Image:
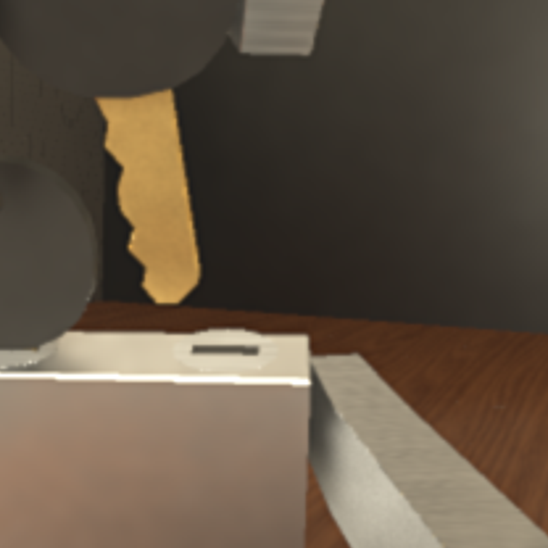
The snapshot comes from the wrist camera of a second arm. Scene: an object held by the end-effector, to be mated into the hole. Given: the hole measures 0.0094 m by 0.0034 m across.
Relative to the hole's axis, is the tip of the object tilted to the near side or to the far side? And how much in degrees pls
17° to the far side
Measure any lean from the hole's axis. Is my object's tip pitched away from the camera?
Yes.
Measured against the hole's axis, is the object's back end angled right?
No
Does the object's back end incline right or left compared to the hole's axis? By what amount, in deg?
6° left
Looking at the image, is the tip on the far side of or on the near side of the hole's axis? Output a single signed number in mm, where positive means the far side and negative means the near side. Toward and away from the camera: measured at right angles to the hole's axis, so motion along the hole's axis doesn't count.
-4.6
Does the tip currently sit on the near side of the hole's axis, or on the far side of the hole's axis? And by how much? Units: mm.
4.6 mm to the near side
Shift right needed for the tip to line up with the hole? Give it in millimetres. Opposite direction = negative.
+7.5
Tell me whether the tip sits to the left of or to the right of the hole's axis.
Left
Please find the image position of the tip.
(168, 296)
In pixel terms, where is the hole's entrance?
(225, 350)
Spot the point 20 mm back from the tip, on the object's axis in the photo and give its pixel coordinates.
(144, 163)
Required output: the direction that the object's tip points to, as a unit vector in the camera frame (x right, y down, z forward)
[0.15, 0.73, 0.66]
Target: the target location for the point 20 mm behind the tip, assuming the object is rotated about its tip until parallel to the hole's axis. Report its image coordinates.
(164, 143)
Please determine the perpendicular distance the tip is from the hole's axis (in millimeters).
8.8
